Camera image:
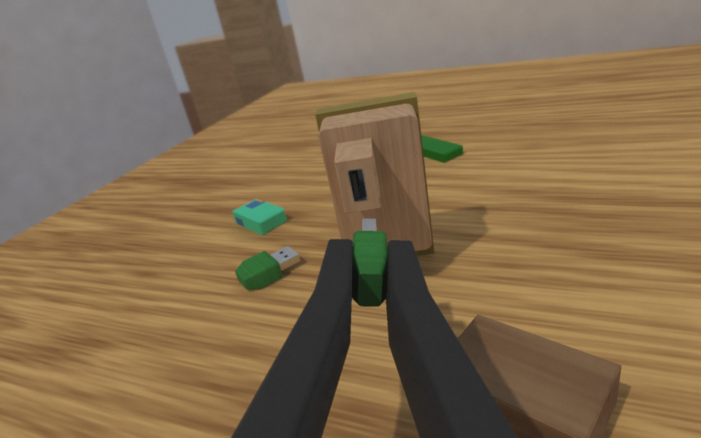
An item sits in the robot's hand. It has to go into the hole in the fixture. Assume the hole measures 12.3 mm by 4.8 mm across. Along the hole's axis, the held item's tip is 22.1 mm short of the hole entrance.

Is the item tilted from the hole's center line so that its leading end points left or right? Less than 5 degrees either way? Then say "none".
none
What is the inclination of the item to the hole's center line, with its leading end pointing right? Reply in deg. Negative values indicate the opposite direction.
0.0
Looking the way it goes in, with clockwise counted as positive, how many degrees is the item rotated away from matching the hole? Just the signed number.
+10.9
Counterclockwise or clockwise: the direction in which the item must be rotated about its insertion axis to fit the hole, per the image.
counterclockwise
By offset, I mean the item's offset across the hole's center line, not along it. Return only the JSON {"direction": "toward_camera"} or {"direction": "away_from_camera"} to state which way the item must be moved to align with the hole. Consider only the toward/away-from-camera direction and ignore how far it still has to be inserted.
{"direction": "toward_camera"}
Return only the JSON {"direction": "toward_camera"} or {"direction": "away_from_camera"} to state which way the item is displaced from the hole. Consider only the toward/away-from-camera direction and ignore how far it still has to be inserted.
{"direction": "away_from_camera"}
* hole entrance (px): (358,185)
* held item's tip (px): (368,234)
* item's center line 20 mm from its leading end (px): (369,268)
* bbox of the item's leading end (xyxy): [361, 218, 376, 249]
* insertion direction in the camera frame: [0.02, -0.48, 0.88]
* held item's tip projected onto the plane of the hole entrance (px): (368,204)
